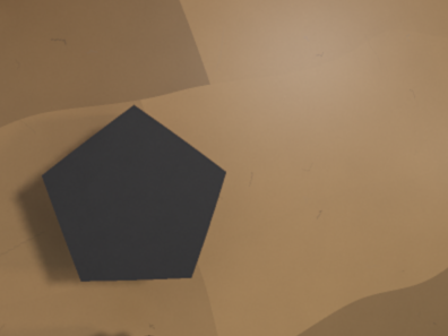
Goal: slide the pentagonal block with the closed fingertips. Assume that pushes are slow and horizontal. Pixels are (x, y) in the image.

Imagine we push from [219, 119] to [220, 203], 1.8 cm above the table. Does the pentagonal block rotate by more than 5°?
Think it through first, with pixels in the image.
In the image, it goes mostly down.
The center of mass is at [133, 199].
The push's line passes right of the center of mass.
Pushing down, right of the center of mass, turns it clockwise.
Answer: Yes
